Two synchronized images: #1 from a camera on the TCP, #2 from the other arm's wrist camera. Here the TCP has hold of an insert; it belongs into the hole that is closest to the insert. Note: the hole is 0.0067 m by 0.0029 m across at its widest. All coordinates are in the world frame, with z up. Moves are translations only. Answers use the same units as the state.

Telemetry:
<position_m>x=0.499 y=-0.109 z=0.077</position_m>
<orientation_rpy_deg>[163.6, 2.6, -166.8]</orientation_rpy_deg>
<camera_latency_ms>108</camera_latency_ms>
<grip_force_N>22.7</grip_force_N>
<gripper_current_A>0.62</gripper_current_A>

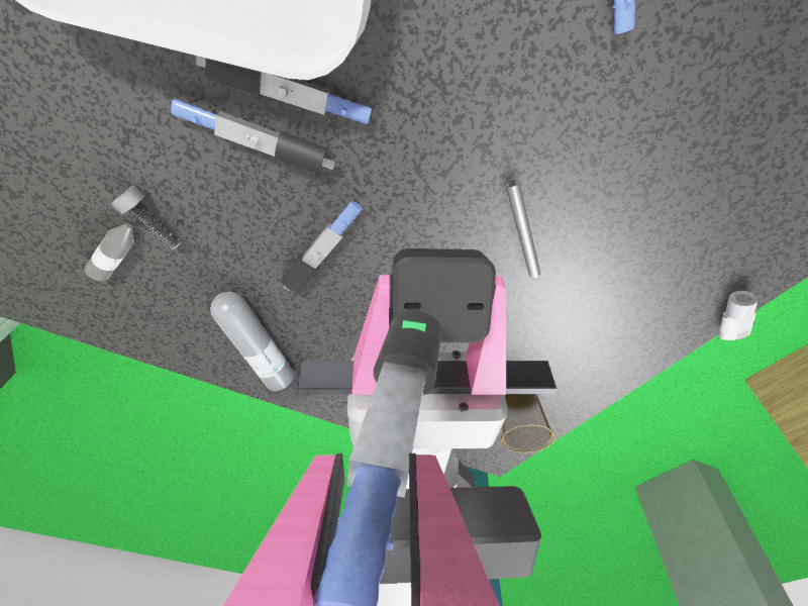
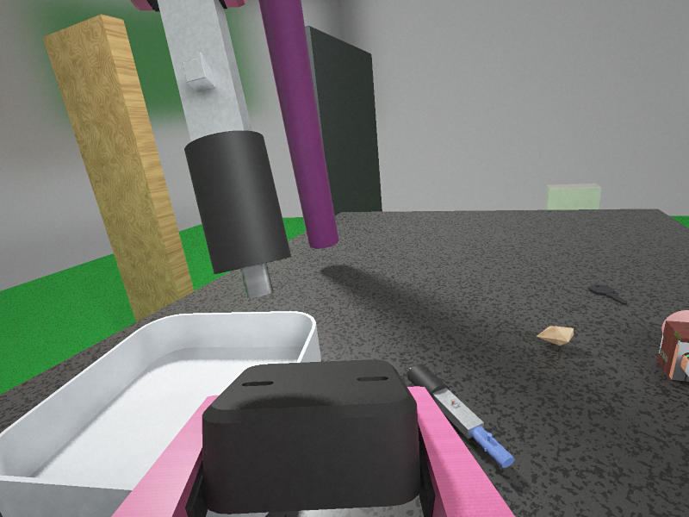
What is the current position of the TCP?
x=0.499 y=-0.109 z=0.077
